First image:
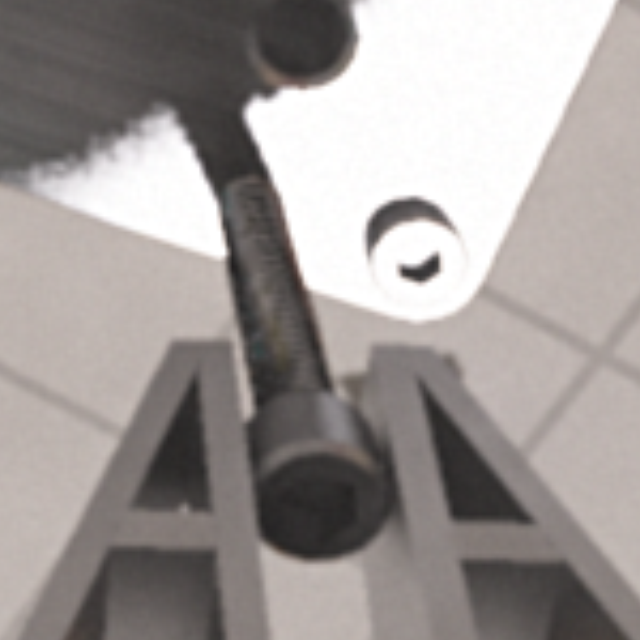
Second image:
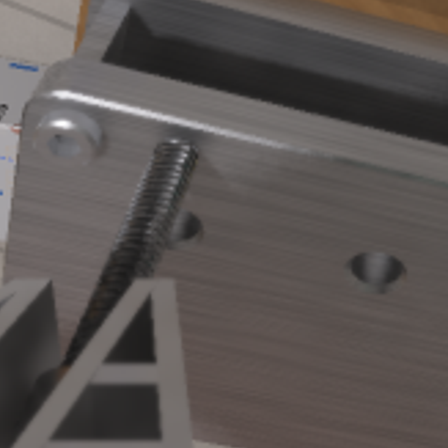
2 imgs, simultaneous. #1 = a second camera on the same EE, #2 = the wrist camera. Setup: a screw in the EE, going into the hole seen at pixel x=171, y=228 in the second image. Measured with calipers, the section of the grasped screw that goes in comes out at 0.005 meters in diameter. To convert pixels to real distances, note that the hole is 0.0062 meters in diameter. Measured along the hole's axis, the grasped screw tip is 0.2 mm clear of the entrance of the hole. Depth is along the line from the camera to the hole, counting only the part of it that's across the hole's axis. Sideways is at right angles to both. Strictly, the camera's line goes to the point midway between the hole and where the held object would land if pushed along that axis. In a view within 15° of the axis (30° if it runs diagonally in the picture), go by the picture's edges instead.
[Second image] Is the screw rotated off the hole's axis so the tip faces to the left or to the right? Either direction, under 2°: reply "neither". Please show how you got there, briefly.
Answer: Tip at (177, 153)
10 mm back along its center line: (147, 225)
If it were straight, that would be at (147, 225)
The difference has a component of 0.0 px to the right
At about 10.0 px/mm, that's 0.0 / 10.0 = 0.0 mm
Its tail end leans asin(0.0 / 10) = 0° that way
Answer: neither
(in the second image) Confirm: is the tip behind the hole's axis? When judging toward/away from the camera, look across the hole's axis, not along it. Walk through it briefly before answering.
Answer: The second image: tip at (177, 153), hole at (171, 228)
The first image: tip at (251, 207), hole at (303, 40)
Let g be the gap along the axis, d the offset away from the second image's camera, and s the offset to the right in the second image
s ≈ -2.4 mm
In the second image it looks -7.5 mm out along the axis: 0.79 g + 0.61 d + 0.01 s = -7.5
In the first image it looks 9.8 mm out along the axis: 0.42 g - 0.65 d - 0.63 s = 9.8
Solving: g = 0.3 mm, d = -12.6 mm
Answer: no
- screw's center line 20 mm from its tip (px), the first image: (287, 368)
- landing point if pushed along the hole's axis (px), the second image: (177, 152)
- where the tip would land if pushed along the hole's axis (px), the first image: (251, 206)
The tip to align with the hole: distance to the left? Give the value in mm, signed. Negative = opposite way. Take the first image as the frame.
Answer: -6.3
